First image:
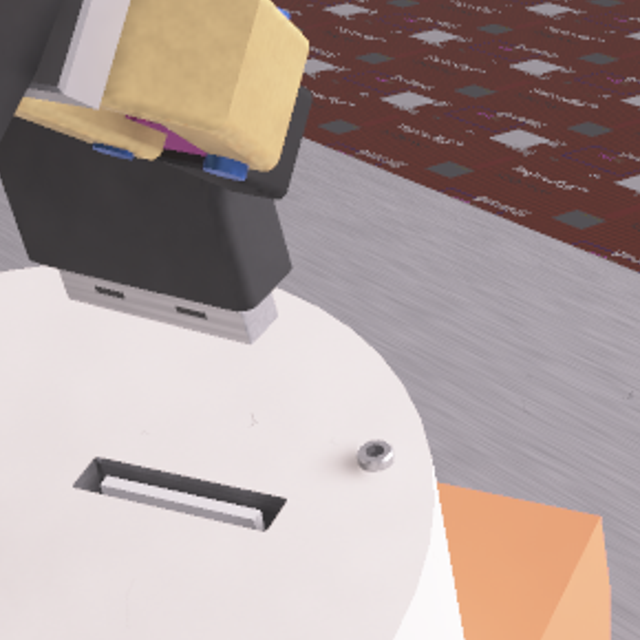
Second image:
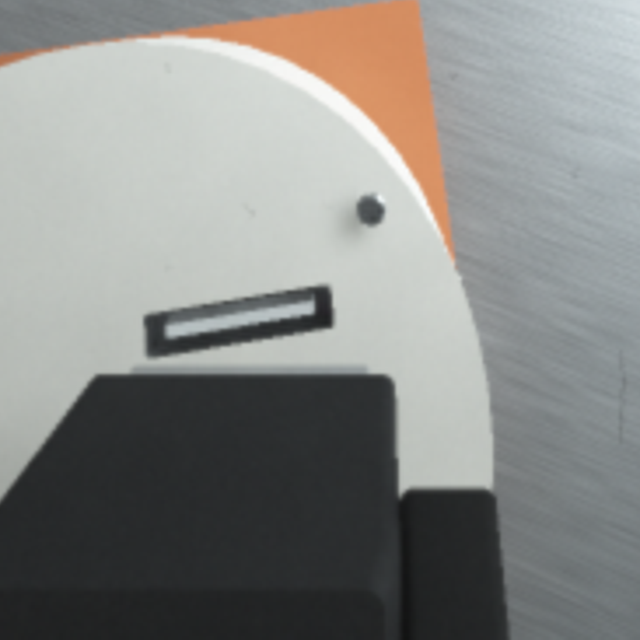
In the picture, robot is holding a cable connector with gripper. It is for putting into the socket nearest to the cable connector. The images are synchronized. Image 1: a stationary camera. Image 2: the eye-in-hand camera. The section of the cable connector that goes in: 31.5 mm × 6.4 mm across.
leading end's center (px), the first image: (170, 308)
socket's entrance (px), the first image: (177, 492)
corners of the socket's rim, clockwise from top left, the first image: (95, 456), (288, 498), (266, 532), (70, 487)
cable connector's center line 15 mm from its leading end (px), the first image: (141, 214)
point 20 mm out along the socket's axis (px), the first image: (148, 380)
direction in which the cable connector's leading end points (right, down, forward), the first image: [0.22, 0.86, 0.46]
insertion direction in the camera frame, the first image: [0.17, 0.87, 0.46]
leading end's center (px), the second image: (250, 392)
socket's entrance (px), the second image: (239, 321)
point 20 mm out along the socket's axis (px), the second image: (222, 371)
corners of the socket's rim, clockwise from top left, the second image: (143, 314), (330, 283), (335, 327), (145, 359)
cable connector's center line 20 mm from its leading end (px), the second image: (220, 481)
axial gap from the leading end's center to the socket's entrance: 32.2 mm
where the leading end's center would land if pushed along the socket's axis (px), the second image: (272, 307)
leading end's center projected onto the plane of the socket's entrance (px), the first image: (216, 494)
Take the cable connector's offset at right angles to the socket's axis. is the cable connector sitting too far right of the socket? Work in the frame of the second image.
yes
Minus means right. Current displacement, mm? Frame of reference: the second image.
-4.6 mm
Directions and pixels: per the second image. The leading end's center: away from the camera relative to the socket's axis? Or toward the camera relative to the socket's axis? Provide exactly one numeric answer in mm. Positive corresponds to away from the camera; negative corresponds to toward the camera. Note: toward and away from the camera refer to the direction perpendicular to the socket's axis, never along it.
-3.5
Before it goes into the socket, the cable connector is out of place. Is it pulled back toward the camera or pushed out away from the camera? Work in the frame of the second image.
Pulled back
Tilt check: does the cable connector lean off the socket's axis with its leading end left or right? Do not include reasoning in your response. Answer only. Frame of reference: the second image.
right
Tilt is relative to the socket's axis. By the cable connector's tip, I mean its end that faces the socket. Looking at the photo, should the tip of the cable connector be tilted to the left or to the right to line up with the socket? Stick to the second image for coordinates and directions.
To the left.
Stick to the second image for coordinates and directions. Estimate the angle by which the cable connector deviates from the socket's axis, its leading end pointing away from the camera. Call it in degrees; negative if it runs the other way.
-2
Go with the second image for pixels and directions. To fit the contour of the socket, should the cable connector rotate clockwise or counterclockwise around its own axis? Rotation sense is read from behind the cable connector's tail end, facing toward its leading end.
counterclockwise
